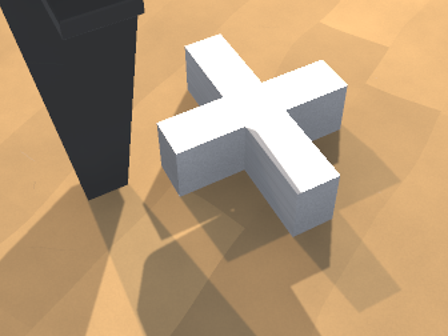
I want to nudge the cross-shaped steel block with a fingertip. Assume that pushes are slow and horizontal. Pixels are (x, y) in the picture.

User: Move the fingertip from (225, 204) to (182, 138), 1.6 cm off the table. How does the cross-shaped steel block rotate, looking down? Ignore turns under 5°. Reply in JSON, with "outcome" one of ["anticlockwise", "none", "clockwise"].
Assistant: {"outcome": "clockwise"}
